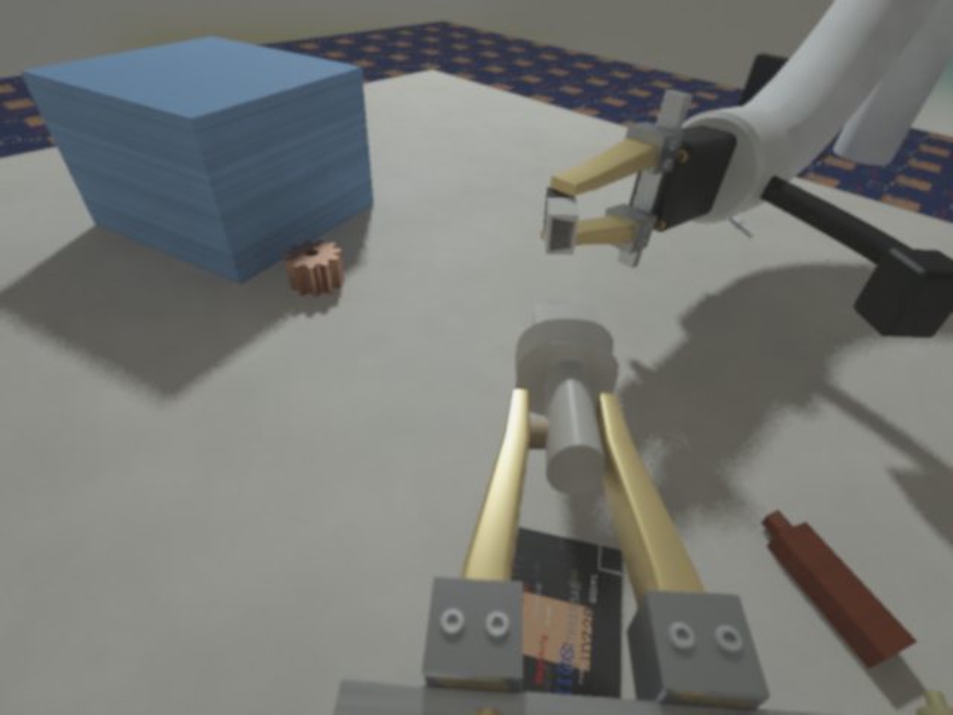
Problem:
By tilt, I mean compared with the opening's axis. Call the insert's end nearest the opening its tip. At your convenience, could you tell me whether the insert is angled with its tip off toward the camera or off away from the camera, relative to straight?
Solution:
Toward
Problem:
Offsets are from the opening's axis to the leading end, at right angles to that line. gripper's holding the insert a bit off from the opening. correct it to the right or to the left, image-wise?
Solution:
to the right
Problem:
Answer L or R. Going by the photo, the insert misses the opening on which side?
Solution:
L
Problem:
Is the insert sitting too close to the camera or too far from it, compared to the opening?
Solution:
Too far
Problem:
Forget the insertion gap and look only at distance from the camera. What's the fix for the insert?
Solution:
Move it toward the camera.
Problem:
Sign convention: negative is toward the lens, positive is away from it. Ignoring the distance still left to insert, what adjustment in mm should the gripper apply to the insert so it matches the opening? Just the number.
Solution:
-4
